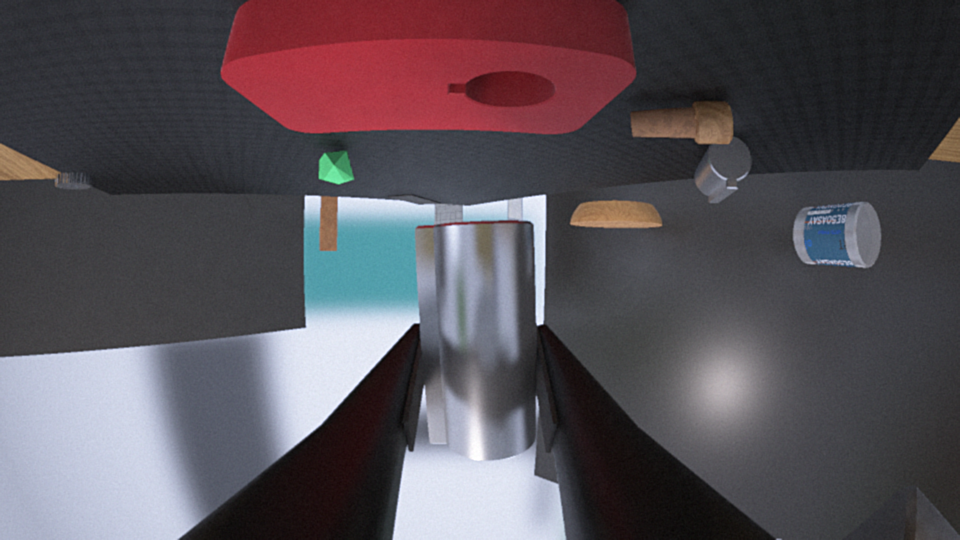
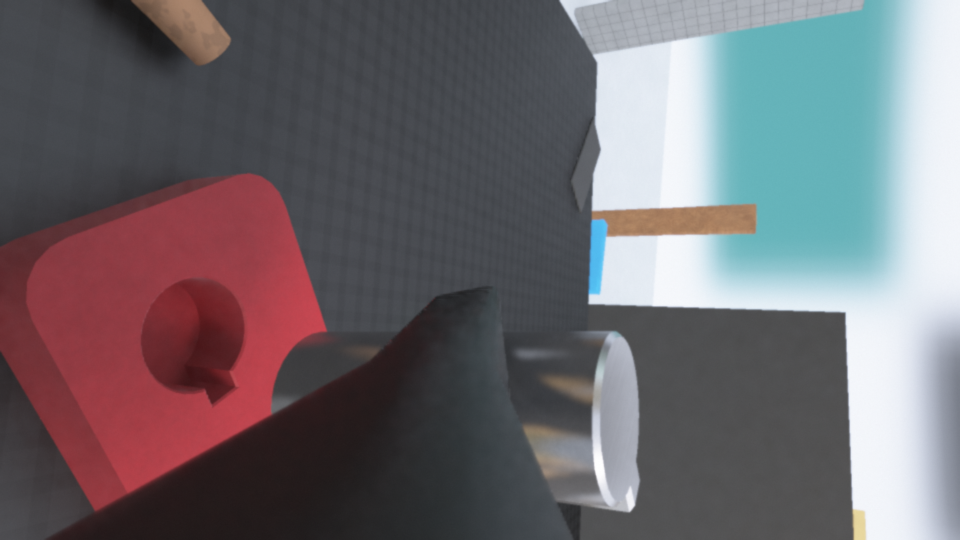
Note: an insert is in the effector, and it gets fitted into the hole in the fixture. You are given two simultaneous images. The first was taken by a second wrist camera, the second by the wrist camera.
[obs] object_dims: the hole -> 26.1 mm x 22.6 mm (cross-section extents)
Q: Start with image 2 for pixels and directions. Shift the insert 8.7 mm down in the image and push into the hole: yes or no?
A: No. That move goes the wrong way. Swing the insert's tail end 3° down in the image, pivoting on its tip. Turn it 4° clockwise, as seen from its tail end. Shift the insert 8.7 mm up in the image. Then push it straight in.
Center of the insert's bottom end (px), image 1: (483, 223)
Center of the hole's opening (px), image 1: (509, 92)
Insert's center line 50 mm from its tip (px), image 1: (490, 434)
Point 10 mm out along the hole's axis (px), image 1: (510, 129)
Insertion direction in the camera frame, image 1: [0.01, -1.00, -0.06]
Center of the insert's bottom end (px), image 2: (319, 396)
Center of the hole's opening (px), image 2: (198, 334)
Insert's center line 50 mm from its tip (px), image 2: (612, 416)
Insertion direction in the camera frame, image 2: [-0.90, -0.01, 0.44]
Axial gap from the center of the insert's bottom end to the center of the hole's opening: 33.4 mm
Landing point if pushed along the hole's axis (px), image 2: (188, 378)
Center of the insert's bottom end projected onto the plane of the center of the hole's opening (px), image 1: (484, 81)
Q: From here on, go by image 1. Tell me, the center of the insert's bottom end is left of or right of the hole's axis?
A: Left
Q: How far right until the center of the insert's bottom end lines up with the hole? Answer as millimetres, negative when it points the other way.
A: 6.0
